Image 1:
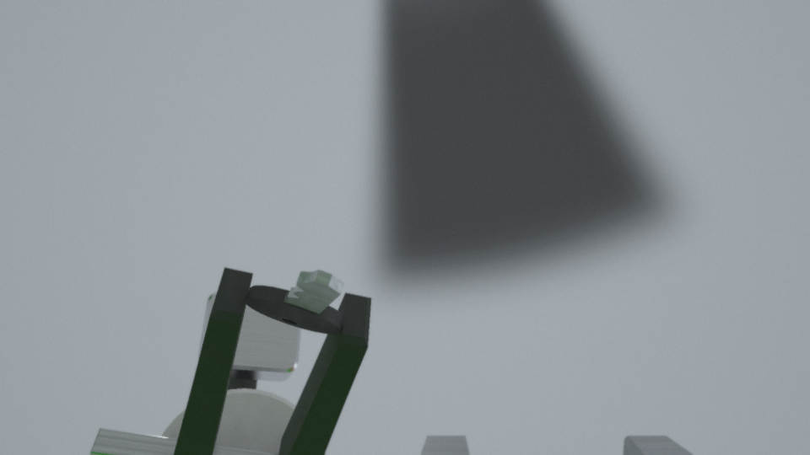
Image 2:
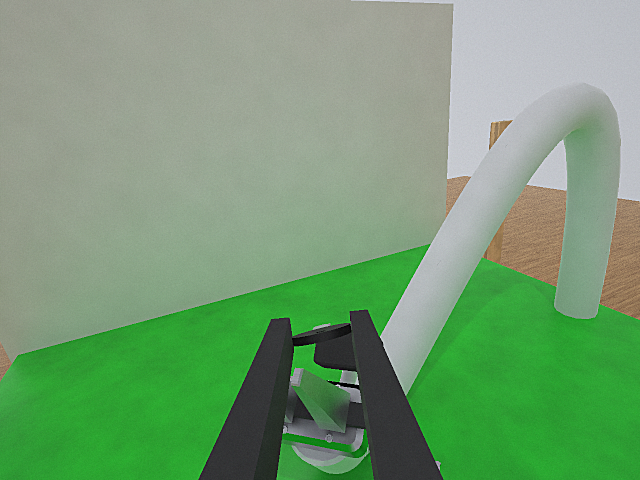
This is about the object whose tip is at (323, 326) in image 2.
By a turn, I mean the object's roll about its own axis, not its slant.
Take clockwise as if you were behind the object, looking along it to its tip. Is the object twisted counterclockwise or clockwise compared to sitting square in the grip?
counterclockwise
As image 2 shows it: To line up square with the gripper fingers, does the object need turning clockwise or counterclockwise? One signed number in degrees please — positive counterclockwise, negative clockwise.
-8
